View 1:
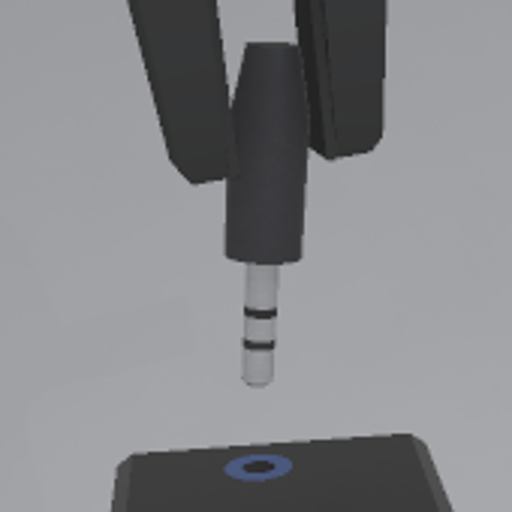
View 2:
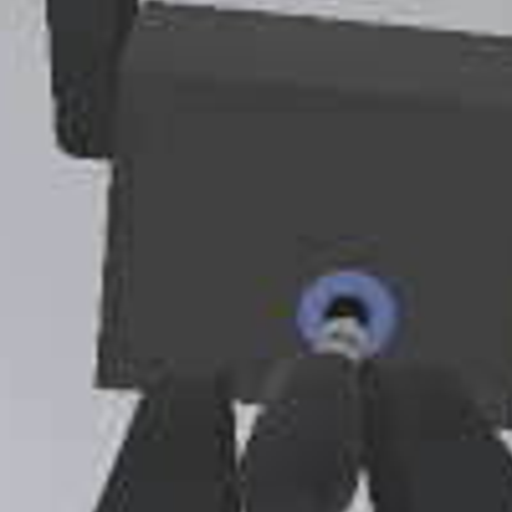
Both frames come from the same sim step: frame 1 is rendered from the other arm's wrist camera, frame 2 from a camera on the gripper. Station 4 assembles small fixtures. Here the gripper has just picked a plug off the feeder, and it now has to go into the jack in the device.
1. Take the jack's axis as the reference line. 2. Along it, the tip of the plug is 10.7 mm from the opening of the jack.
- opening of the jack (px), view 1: (258, 467)
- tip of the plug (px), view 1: (257, 383)
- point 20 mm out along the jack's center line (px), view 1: (247, 295)
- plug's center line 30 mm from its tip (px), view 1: (270, 95)
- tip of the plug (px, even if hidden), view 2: (343, 336)
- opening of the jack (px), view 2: (346, 315)
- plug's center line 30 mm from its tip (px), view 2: (293, 491)
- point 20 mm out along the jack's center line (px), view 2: (345, 405)
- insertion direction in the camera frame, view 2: [0.04, -0.40, 0.91]
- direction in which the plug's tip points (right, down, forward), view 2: [0.15, -0.40, 0.90]
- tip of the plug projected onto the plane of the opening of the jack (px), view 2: (344, 290)
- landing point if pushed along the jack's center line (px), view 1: (262, 473)
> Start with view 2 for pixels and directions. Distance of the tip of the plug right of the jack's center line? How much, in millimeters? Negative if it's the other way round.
0
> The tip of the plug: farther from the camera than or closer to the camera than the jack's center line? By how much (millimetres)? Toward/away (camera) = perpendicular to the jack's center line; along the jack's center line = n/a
closer, 2 mm
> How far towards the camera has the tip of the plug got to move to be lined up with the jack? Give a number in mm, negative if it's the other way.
-2
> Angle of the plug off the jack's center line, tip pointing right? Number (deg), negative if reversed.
6
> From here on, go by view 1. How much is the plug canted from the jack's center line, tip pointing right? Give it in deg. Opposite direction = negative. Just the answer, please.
-6
